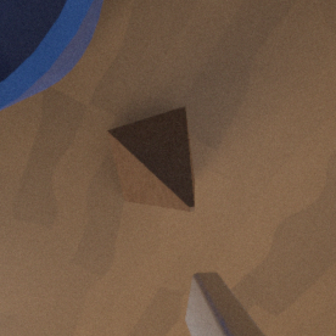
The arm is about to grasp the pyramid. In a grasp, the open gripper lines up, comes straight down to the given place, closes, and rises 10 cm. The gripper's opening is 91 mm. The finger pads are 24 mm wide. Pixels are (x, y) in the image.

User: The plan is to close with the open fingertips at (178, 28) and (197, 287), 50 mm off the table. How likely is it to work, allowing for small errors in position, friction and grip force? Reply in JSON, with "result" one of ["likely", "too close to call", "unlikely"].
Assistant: {"result": "likely"}
